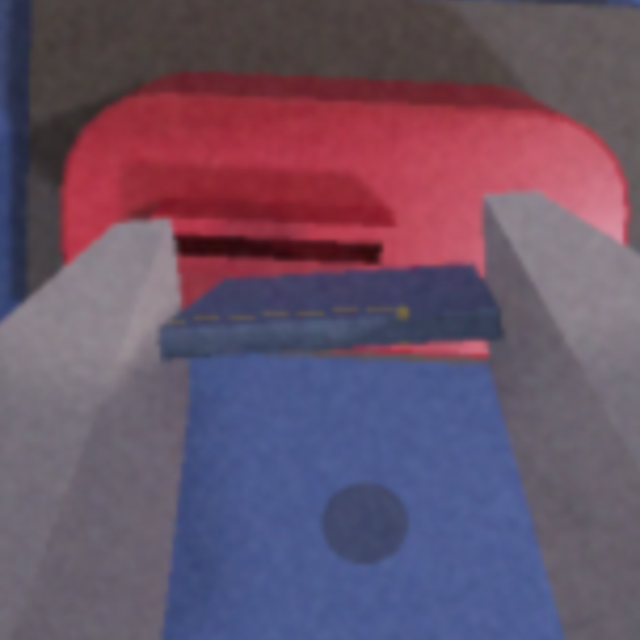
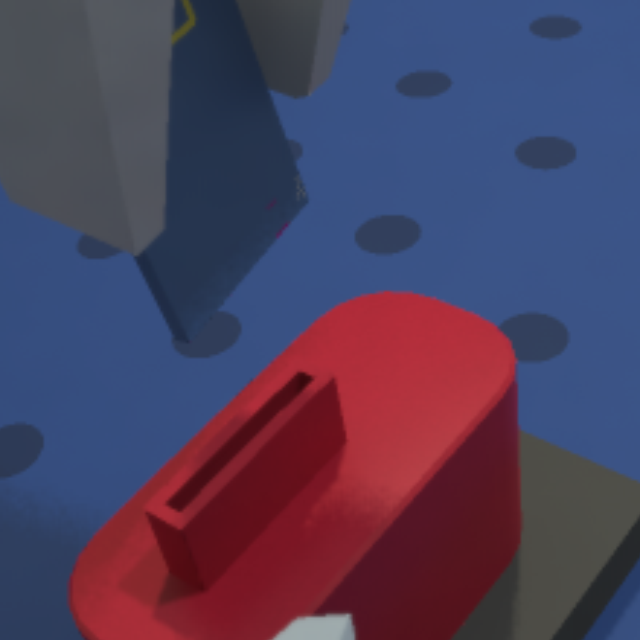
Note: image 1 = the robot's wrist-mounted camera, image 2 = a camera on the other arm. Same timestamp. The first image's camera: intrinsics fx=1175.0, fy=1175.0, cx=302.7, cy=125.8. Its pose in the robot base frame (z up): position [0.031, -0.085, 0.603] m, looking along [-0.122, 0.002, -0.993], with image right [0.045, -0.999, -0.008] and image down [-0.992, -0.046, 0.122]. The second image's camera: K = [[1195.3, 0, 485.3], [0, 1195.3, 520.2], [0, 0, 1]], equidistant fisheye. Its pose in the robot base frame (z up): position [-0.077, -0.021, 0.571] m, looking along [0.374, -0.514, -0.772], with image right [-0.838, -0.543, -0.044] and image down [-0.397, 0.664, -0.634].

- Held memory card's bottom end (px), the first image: (349, 281)
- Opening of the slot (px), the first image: (273, 249)
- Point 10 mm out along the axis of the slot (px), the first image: (270, 270)
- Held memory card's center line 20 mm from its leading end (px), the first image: (337, 310)
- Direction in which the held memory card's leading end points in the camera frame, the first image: [0.09, 0.01, 1.00]
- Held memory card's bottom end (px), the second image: (245, 268)
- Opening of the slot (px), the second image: (241, 438)
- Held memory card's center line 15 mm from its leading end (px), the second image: (197, 156)
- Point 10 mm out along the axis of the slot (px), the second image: (224, 375)
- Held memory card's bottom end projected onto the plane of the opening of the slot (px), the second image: (274, 391)
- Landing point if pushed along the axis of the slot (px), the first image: (344, 238)

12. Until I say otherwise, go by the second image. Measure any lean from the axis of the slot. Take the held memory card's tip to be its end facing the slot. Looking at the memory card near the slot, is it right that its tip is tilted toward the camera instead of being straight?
Yes

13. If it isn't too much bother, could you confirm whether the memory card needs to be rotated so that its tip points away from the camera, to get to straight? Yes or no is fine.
Yes

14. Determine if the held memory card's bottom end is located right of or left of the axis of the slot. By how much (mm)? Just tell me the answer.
5 mm right

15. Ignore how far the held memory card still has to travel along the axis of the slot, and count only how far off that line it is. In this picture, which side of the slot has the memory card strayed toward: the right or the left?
It has strayed toward the right.

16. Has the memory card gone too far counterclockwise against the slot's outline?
Yes

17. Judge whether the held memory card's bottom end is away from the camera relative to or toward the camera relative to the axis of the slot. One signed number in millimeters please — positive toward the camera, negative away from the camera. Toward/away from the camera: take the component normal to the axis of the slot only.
-6

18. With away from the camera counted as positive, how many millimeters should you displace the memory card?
-6 mm

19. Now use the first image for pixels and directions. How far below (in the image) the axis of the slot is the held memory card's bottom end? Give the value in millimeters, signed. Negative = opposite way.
-1
